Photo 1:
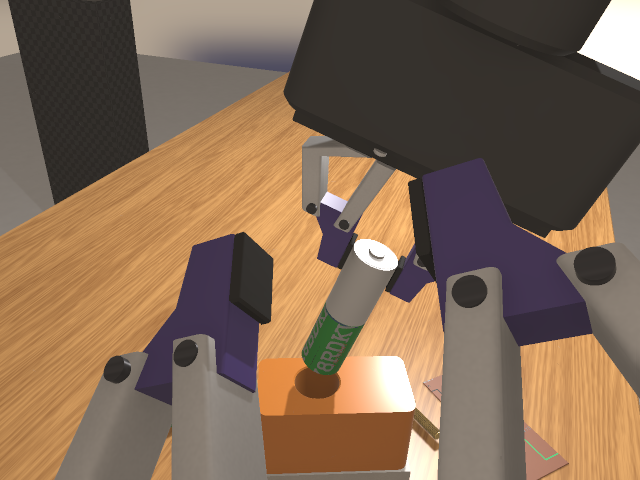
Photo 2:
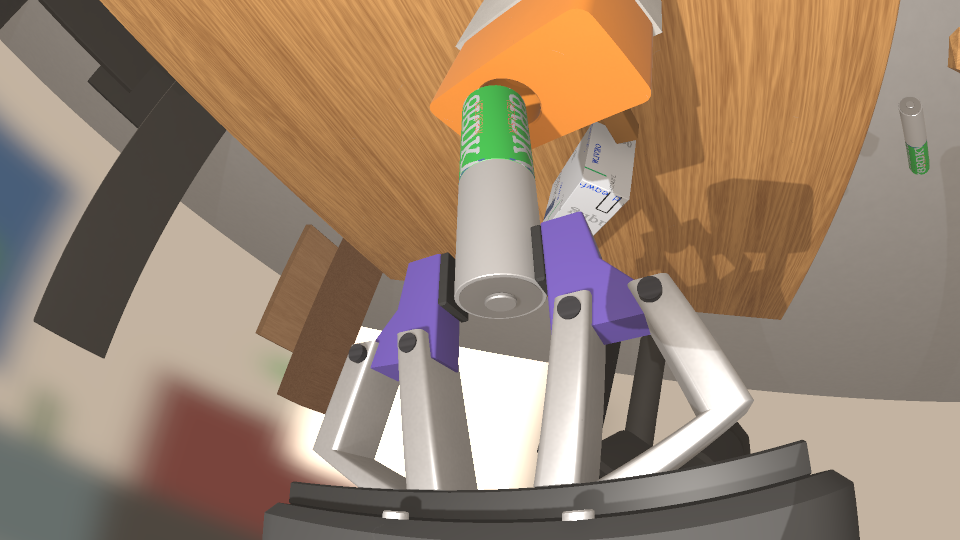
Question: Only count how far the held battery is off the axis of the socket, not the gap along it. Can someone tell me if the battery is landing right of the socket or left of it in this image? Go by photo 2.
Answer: It's landing left of it.

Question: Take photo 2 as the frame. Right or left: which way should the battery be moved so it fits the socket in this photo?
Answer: right

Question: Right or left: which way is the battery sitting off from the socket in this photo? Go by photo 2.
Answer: left

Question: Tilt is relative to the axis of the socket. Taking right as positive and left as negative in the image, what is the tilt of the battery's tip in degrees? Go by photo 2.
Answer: -14°

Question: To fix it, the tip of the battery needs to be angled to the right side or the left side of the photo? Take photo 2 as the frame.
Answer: It needs to be angled to the right side.

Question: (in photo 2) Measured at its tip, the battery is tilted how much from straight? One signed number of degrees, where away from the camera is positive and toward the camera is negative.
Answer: +12°

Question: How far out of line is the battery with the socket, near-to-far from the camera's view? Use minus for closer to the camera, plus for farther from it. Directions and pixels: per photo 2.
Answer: -4.5 mm
